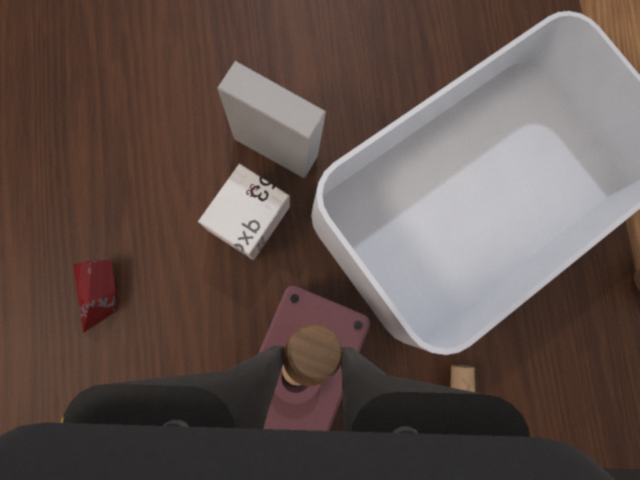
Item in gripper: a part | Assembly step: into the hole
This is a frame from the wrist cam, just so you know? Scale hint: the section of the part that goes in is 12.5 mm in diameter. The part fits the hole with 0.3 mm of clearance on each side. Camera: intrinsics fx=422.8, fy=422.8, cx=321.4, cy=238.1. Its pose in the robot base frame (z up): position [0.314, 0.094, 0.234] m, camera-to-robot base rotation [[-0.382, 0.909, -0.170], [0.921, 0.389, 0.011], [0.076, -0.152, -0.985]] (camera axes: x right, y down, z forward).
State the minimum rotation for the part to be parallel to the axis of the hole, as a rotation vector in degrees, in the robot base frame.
[3, 21, 0]
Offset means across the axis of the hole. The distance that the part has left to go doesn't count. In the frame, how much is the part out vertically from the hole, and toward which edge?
8.5 mm, toward the top edge
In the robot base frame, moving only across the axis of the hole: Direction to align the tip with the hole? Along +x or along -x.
+x
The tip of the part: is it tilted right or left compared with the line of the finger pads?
left
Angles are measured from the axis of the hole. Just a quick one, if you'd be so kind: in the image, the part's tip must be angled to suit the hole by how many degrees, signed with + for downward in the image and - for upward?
-18°
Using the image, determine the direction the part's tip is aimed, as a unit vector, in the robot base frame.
[0.36, -0.04, -0.93]
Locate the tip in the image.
(297, 368)
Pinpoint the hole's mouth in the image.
(296, 377)
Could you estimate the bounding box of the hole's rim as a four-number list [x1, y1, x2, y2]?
[281, 361, 311, 392]
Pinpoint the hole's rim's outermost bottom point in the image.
(296, 392)
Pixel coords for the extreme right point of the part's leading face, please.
(313, 369)
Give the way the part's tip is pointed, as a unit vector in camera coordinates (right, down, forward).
[-0.25, 0.45, 0.86]
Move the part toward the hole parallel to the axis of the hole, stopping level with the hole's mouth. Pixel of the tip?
(296, 357)
